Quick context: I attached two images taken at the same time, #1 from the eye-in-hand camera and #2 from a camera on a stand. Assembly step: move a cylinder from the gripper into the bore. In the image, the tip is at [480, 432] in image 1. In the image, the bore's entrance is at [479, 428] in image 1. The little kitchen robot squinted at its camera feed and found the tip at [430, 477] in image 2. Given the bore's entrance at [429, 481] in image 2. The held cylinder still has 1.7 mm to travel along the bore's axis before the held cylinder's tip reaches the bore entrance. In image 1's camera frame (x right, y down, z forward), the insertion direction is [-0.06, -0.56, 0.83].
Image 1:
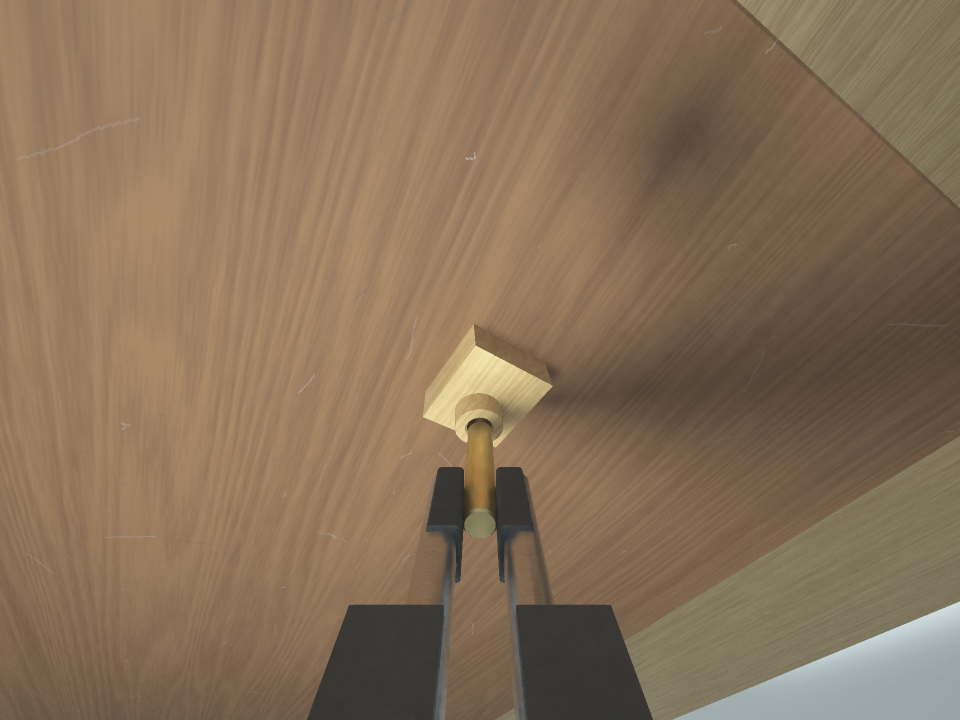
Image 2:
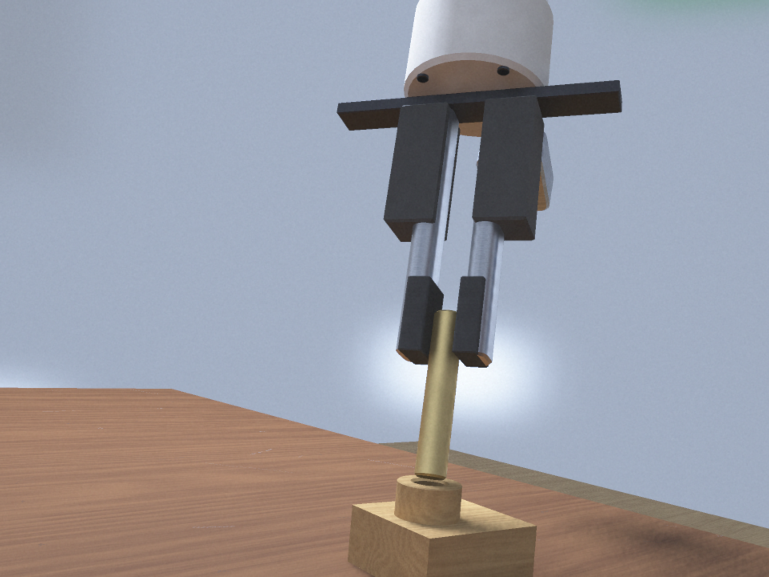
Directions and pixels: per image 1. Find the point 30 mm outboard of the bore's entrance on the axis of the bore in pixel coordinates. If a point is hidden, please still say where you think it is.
[483, 478]

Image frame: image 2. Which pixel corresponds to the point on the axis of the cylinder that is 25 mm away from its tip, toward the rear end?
[438, 410]

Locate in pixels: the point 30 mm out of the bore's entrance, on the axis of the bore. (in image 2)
[436, 399]

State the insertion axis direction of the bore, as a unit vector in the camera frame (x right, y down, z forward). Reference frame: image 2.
[-0.09, 1.00, -0.04]

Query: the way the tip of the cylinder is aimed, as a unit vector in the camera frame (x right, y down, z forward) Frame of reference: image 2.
[-0.14, 0.93, -0.33]

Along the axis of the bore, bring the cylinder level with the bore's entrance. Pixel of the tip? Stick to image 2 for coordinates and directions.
[429, 482]

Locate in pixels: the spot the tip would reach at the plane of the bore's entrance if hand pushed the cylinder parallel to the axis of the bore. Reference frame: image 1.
[479, 429]

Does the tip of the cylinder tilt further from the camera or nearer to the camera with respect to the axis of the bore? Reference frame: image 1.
further

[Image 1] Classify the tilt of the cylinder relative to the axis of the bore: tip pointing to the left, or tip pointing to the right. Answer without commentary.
right

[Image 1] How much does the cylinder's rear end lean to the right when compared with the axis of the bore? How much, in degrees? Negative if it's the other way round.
-2

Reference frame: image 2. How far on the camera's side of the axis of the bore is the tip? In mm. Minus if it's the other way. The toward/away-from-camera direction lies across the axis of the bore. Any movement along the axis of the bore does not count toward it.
1
